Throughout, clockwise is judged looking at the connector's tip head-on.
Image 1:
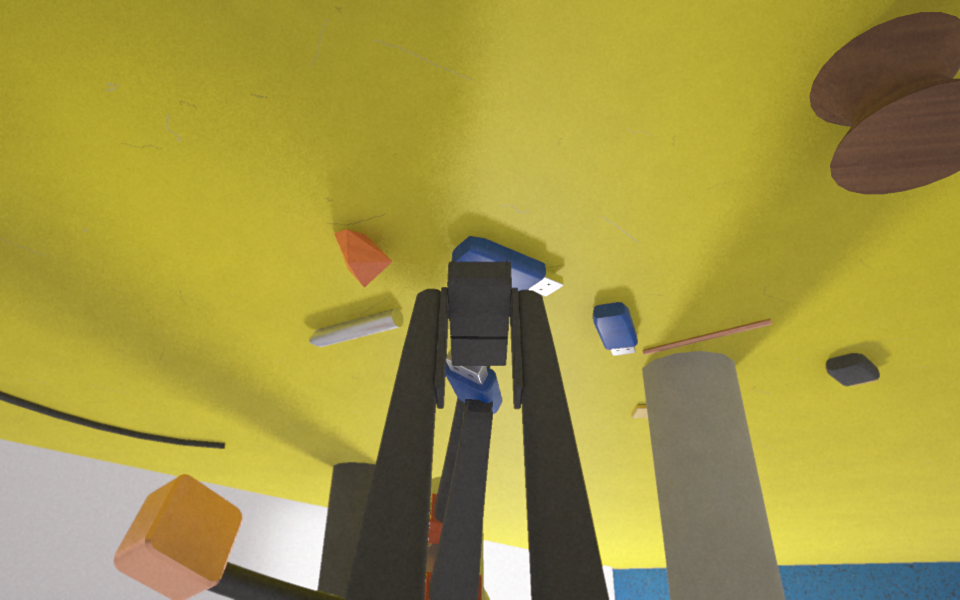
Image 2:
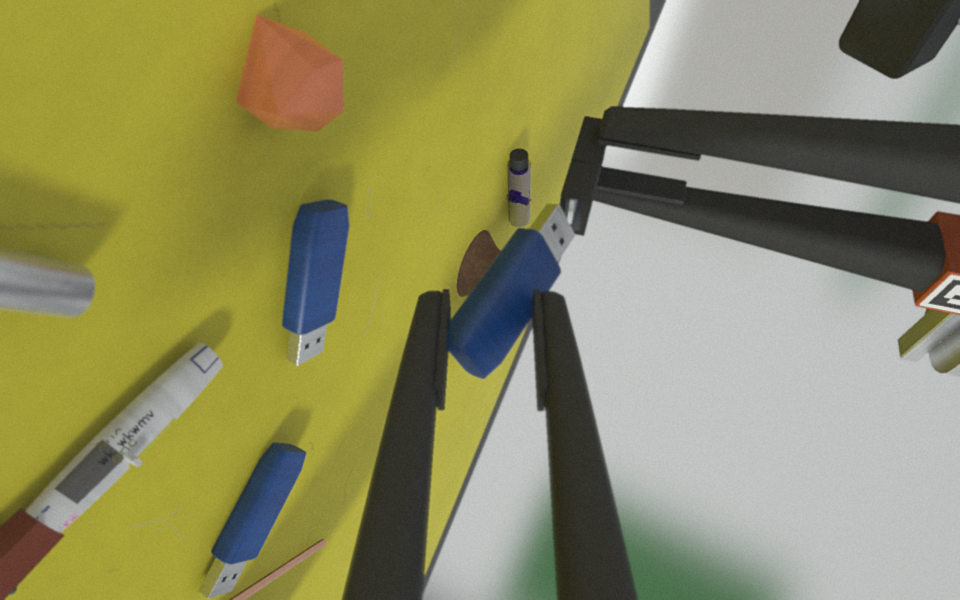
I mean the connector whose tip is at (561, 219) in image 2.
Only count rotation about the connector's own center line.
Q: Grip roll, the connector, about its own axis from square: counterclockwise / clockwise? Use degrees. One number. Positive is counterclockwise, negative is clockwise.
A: -33

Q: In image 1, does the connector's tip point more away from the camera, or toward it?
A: Toward

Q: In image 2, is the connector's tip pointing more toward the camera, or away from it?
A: Away

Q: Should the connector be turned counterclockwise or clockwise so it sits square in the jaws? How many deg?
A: 33° counterclockwise
